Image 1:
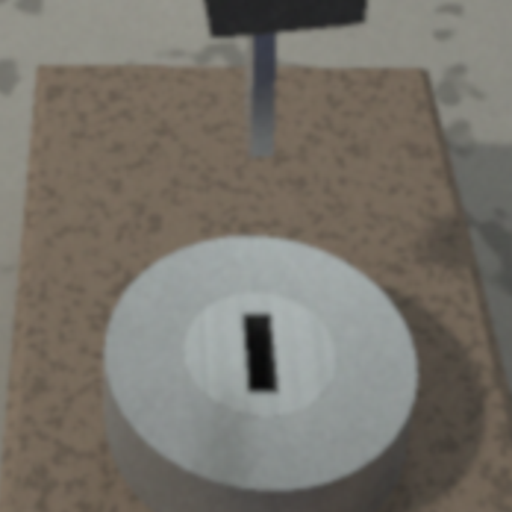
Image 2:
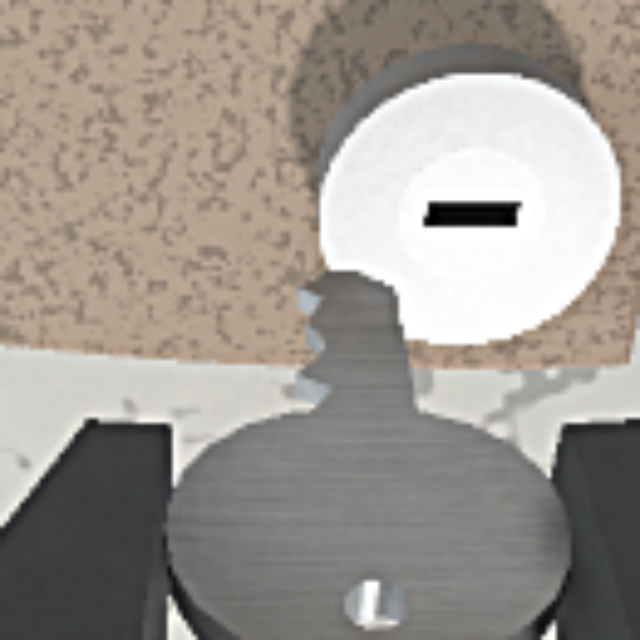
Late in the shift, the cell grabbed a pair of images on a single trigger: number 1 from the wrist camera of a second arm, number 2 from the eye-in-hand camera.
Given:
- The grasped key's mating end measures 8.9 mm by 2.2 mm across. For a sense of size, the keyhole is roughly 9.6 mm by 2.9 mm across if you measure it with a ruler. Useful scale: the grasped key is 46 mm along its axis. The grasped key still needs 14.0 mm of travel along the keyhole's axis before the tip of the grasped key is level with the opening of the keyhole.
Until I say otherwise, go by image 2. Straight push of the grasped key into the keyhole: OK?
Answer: No. Move the grasped key 13 mm right and 4 mm farther from the camera. Then guide it straight in.
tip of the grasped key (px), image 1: (257, 147)
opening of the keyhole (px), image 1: (260, 352)
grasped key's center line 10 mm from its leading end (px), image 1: (259, 71)
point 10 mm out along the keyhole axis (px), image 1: (265, 279)
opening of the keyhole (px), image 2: (472, 215)
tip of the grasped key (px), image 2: (342, 281)
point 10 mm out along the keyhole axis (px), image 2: (487, 262)
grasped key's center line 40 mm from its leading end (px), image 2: (374, 608)
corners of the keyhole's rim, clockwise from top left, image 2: (425, 201), (521, 202), (517, 228), (423, 228)
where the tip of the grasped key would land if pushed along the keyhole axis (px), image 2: (335, 212)
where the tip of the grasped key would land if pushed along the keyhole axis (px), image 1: (251, 248)
